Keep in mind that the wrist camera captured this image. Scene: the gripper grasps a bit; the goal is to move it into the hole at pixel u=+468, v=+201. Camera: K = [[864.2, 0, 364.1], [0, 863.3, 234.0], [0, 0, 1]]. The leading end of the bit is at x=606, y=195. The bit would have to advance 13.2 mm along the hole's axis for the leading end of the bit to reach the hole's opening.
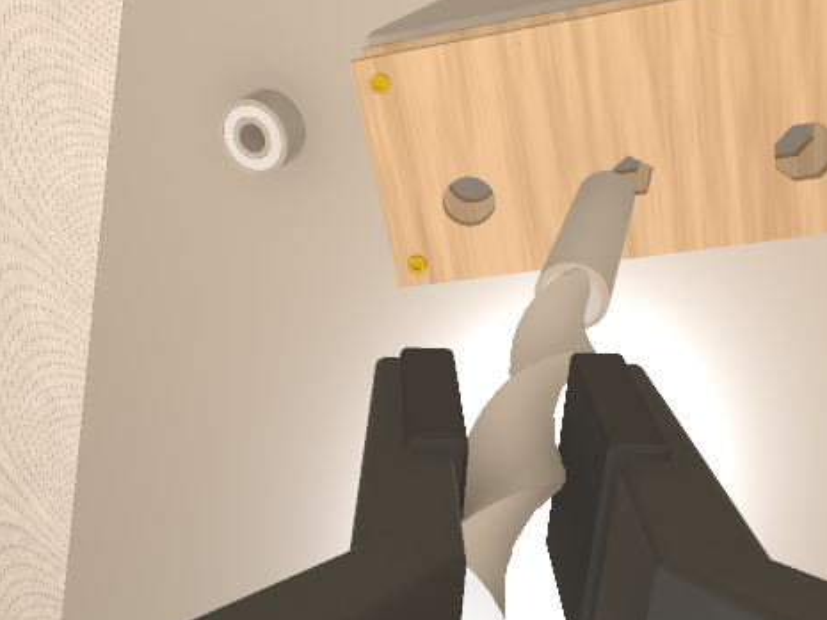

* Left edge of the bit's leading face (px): x=583, y=196
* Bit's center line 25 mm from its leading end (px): x=591, y=239
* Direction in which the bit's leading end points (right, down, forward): [0.35, -0.34, 0.87]
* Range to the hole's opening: 19.2 cm
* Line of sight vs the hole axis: 20°
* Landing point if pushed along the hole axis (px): x=600, y=175
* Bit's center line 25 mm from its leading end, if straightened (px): x=620, y=243
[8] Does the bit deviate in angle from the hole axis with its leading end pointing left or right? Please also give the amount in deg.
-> 11° right
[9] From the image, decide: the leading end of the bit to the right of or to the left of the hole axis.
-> Right
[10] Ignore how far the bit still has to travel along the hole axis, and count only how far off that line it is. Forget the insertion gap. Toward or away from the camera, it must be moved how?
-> Away from the camera
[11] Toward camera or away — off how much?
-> 3.9 mm toward the camera.
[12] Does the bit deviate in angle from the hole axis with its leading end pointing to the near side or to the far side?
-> Far side
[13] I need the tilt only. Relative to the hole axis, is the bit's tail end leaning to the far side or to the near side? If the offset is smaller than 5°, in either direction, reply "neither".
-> neither
